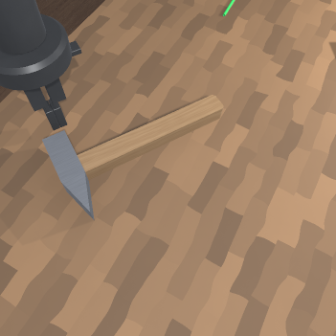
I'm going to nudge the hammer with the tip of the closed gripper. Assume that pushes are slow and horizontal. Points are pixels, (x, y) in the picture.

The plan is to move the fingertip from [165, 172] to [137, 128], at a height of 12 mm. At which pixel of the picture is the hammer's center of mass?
[78, 165]

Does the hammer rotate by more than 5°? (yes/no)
yes
